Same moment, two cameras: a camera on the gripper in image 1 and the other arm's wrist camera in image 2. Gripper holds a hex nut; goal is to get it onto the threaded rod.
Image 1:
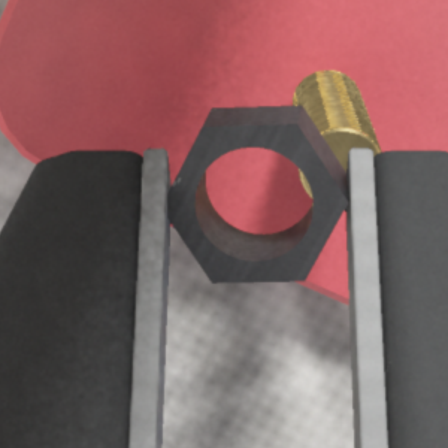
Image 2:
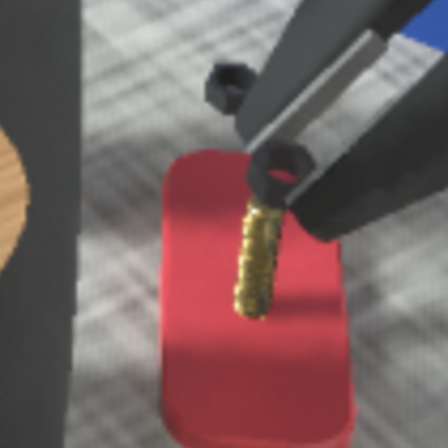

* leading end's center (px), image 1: (261, 180)
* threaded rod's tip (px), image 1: (342, 170)
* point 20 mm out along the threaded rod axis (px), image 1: (363, 258)
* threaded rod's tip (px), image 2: (266, 203)
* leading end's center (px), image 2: (280, 187)
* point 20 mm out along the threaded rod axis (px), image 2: (280, 106)
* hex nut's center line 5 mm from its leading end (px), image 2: (286, 165)
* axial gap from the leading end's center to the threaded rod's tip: 8.8 mm
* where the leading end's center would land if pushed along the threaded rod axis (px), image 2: (274, 229)
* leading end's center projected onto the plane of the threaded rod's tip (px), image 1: (261, 148)
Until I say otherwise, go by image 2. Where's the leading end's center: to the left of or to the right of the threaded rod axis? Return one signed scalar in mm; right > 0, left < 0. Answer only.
1.7
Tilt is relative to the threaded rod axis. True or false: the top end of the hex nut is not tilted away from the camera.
True
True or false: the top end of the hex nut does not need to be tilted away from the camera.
False
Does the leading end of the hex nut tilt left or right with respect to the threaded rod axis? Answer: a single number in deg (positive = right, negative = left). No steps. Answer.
-4.2
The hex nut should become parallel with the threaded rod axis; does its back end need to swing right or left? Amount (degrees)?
4.2° left
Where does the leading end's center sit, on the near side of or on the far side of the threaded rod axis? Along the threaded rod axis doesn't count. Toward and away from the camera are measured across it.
near side
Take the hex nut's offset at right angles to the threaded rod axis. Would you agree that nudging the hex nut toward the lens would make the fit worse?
Yes
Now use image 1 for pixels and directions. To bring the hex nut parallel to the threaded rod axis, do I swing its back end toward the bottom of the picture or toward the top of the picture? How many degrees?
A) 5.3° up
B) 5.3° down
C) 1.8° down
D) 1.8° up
D
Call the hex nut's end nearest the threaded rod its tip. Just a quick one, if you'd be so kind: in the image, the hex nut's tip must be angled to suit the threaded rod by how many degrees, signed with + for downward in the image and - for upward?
+1.8°
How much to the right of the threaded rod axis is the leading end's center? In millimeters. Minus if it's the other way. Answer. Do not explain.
-5.5
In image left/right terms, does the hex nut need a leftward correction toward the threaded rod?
No
